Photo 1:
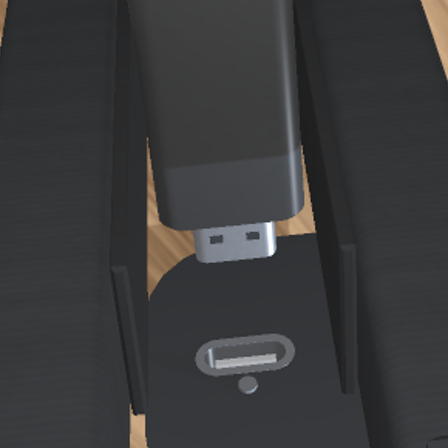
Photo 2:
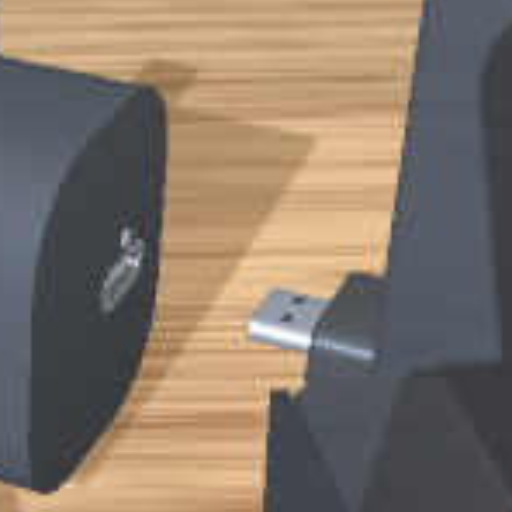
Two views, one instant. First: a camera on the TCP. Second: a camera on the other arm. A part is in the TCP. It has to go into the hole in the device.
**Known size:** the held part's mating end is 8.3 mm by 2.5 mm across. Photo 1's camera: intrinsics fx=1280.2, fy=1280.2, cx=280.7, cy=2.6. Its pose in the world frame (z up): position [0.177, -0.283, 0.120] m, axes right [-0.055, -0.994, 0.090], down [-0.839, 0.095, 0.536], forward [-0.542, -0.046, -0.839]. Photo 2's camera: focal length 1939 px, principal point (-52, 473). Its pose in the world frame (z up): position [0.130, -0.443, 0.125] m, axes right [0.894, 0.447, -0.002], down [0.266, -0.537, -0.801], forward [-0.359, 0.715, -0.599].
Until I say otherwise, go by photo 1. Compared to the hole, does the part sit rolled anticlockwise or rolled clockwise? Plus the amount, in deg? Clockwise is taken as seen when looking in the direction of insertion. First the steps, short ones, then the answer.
Across its tip, its midline runs from (196, 257) to (275, 249)
Matched to the hole, that would run from (196, 257) to (275, 249)
So it's rolled about 0°
Answer: 0°
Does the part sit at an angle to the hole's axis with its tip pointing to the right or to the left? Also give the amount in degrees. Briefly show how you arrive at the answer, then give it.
Tip at (236, 253)
20 mm back along its center line: (220, 97)
If it were straight, that would be at (220, 98)
The difference has a component of 0.0 px to the right
At about 10.6 px/mm, that's 0.0 / 10.6 = 0.0 mm
Its rear end leans asin(0.0 / 20) = 0° that way
Answer: 0°
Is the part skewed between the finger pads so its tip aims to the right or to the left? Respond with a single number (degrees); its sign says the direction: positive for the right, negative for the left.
1
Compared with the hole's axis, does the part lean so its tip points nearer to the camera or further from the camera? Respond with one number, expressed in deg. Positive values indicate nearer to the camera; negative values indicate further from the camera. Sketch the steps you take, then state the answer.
If it were straight, the part would be seen about 46° from end-on
It's seen about 46° from end-on
Its rear end leans 46 - 46 = 0°
Answer: 0
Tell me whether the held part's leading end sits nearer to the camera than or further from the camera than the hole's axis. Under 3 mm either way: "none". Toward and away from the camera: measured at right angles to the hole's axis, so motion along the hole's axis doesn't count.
none
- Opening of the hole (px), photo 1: (245, 354)
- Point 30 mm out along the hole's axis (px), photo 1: (223, 139)
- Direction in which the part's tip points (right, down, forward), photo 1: [0.06, 0.84, 0.54]
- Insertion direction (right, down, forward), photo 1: [0.06, 0.84, 0.54]
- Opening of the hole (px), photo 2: (122, 275)
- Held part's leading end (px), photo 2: (260, 312)
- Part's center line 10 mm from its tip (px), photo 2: (357, 336)
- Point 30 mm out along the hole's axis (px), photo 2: (409, 346)
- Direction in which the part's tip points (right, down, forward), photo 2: [-0.89, -0.27, 0.36]
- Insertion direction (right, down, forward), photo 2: [-0.89, -0.27, 0.36]
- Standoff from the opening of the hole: 14.8 mm
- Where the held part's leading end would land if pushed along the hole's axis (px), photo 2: (122, 278)
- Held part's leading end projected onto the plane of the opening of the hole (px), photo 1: (246, 352)
